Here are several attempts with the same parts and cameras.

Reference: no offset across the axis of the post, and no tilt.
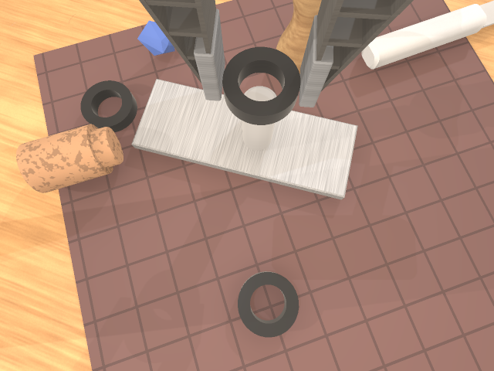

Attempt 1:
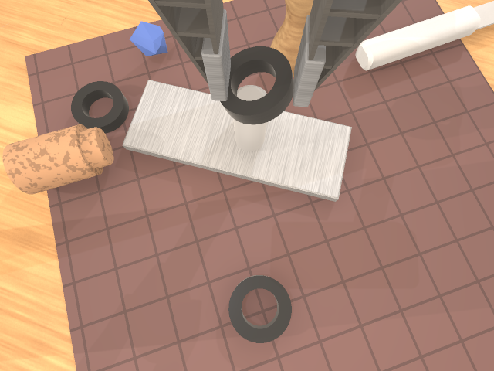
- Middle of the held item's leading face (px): [257, 91]
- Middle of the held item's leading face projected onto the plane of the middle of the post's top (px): [257, 97]
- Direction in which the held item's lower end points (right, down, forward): [0.27, 0.26, 0.93]
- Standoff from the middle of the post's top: 5.0 mm

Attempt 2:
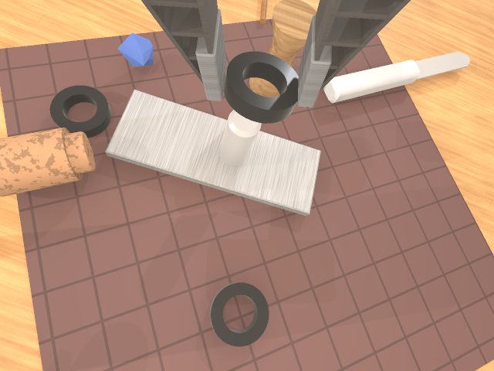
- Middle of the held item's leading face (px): [259, 94]
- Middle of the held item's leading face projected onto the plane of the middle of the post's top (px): [249, 119]
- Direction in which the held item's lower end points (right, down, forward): [-0.24, 0.44, 0.87]
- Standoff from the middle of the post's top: 21.7 mm
